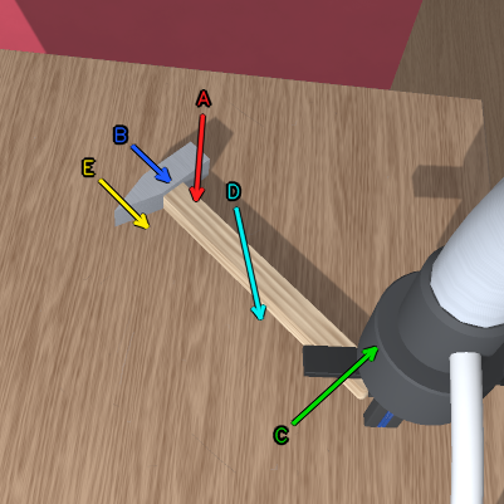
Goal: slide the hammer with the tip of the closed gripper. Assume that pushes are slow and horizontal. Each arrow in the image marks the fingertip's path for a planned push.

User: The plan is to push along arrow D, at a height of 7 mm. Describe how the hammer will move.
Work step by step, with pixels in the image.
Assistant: The push goes from [236, 208] to [260, 317].
In the image, it goes mostly down.
The center of mass is at [179, 195].
The push's line passes right of the center of mass.
Pushing down, right of the center of mass, turns it clockwise.
Answer: It slides, and turns clockwise by about 20° (seen from above).
